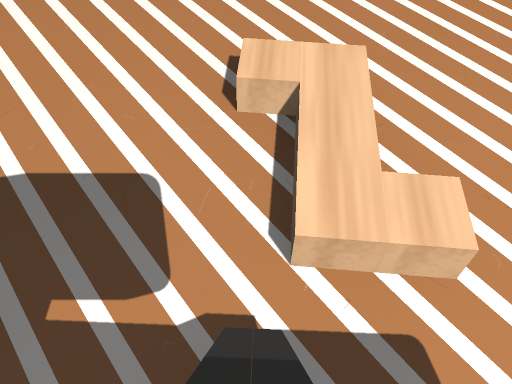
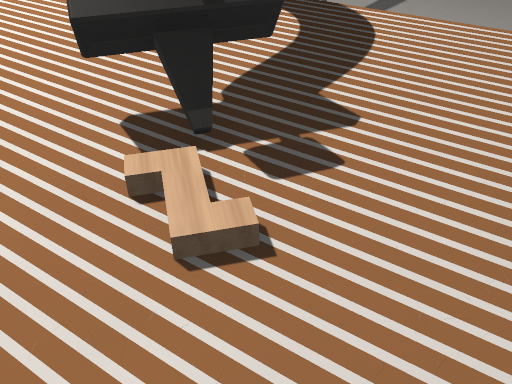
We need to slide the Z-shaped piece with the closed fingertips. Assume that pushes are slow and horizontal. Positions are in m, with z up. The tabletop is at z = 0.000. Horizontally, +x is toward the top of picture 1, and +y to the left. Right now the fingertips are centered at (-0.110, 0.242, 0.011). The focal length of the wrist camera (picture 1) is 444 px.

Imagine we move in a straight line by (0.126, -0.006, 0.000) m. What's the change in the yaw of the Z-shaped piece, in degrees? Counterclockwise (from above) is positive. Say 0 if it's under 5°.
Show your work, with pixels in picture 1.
The push goes from (252, 345) to (268, 42).
In picture 1, it goes mostly up.
The center of mass is at (333, 139). Projected to the push's height, it's at (334, 134).
The push's line passes left of the center of mass.
Pushing up, left of the center of mass, turns it clockwise.
Answer: -21
